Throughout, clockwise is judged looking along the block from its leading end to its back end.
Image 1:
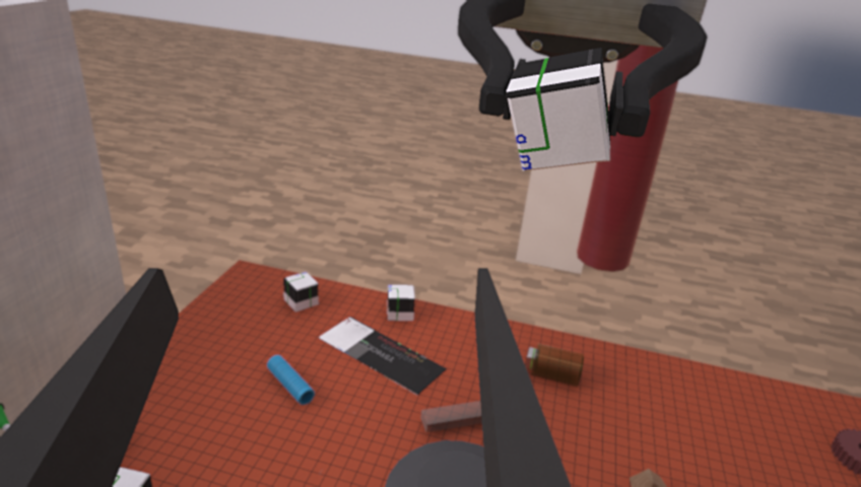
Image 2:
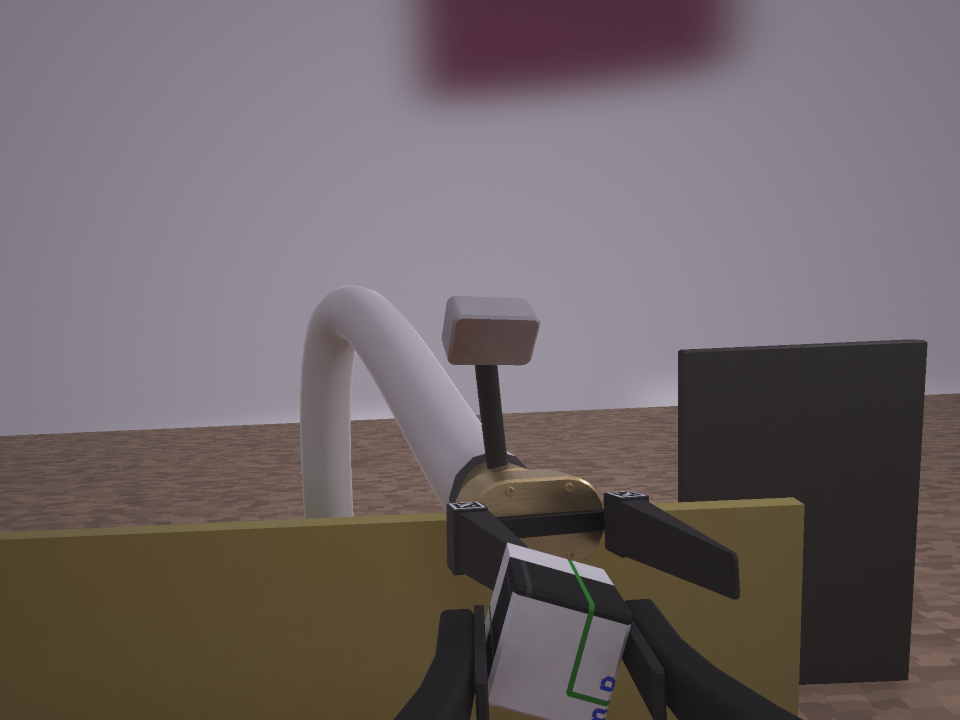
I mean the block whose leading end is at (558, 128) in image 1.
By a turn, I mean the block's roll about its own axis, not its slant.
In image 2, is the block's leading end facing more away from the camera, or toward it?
Away
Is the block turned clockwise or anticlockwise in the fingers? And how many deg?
Anticlockwise, 18.5 degrees
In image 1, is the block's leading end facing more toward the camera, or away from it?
Toward
